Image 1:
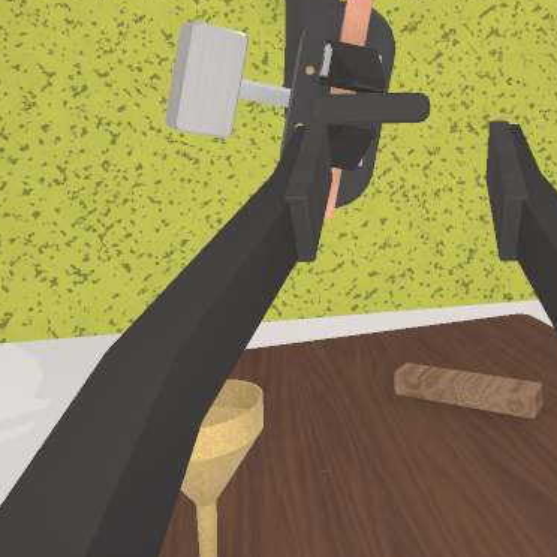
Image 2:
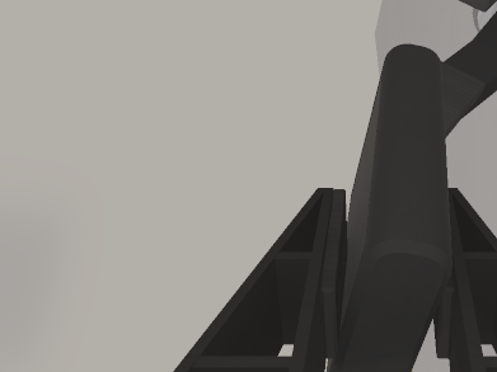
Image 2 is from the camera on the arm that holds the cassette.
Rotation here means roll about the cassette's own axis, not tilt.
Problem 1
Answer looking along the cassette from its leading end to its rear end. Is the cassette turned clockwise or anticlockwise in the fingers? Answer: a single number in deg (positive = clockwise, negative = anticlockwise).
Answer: -12.3
